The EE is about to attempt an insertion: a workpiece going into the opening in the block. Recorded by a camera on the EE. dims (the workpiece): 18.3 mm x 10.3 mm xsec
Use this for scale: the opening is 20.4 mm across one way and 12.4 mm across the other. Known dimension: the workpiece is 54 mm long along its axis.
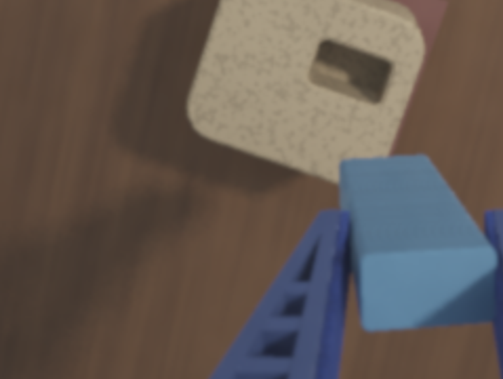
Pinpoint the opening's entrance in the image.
(349, 73)
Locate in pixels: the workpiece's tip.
(384, 181)
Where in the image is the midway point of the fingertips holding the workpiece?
(417, 238)
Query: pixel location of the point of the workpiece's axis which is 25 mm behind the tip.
(400, 220)
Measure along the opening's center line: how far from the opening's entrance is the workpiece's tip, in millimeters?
Unclear from nearly end-on: probably 34 to 54 mm. A side view would settle it.
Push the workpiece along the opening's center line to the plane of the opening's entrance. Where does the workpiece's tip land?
(384, 127)
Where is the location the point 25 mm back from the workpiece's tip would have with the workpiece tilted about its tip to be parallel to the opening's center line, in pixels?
(384, 228)
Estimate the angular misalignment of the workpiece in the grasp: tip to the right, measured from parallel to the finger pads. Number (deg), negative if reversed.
-9
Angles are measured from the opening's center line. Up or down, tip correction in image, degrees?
Up 3°
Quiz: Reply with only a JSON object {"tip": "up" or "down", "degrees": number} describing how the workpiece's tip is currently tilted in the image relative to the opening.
{"tip": "down", "degrees": 3}
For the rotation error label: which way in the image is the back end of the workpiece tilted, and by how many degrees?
Right, 6°
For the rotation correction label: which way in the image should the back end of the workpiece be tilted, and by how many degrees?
Left, 6°
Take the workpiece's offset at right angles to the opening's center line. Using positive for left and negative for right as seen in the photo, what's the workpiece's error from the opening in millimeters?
-9.0 mm
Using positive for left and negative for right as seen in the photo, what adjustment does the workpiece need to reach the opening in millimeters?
+9.0 mm
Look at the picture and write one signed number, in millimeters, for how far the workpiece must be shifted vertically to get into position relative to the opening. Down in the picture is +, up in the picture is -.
-14.4 mm
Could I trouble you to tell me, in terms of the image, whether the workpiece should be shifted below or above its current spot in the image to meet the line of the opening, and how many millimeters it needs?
Above, 14.4 mm
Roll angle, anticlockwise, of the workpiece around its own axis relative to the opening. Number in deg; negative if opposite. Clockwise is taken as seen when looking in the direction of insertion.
21
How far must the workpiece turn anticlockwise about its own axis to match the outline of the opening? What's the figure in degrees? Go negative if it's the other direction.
-21
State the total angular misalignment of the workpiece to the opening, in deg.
7
